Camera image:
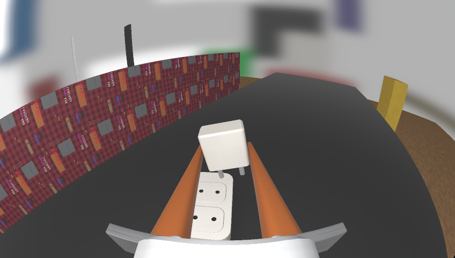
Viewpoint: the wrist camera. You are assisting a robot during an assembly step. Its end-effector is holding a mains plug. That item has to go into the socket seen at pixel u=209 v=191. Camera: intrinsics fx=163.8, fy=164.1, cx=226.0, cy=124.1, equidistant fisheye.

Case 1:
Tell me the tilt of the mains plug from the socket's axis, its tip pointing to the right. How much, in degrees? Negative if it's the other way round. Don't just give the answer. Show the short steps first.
Tip at [232, 175]
50 mm back along its center line: [220, 127]
If it were straight, that would be at [232, 126]
The difference has a component of 11.8 px to the left
At about 1.35 px/mm, that's 11.8 / 1.35 = 8.7 mm
Its tail end leans asin(8.7 / 50) = 10° that way, so its tip points to the right
So: 10

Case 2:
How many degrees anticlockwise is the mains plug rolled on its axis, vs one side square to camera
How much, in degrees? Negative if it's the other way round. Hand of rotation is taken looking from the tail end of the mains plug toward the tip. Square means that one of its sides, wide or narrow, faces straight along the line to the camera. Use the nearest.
-8

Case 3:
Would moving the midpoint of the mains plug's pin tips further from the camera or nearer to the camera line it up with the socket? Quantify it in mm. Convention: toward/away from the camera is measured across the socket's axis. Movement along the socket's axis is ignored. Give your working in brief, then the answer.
Tip at [232, 175], socket at [209, 191]
Gap along the axis ≈ 41.7 mm
Pushed straight in, it lands at [231, 202]
Its miss has a component of 12.2 px nearer to the camera
Scale that way ≈ 0.69 px/mm
Offset = 12.2 / 0.69 = 17.7 mm
So: Further, 17.7 mm

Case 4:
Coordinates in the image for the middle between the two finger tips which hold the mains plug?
[225, 145]

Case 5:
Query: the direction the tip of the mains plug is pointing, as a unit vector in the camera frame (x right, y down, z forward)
[0.19, 0.88, 0.44]
